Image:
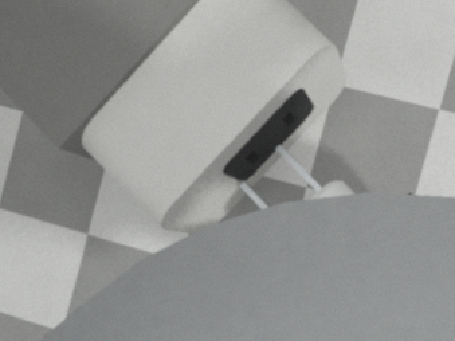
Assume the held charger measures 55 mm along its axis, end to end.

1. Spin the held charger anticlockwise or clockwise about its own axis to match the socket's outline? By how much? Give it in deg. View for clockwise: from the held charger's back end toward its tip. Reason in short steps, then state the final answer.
Across its tip, its midline runs from (242, 186) to (281, 146)
Matched to the socket, that would run from (242, 186) to (281, 146)
So it's rolled about 0°
So: 0°
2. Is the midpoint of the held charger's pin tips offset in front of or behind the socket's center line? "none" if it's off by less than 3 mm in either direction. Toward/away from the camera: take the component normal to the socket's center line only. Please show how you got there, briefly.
Tip at (261, 166), socket at (271, 138)
Gap along the axis ≈ 1.6 mm
Pushed straight in, it lands at (257, 162)
Its miss has a component of 6.6 px away from the viewer
Scale that way ≈ 1.26 px/mm
Offset = 6.6 / 1.26 = 5.2 mm
So: Behind
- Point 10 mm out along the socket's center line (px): (299, 166)
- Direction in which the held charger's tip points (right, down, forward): [-0.69, -0.72, 0.09]
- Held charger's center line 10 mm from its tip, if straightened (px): (289, 194)
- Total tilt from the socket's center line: 1°
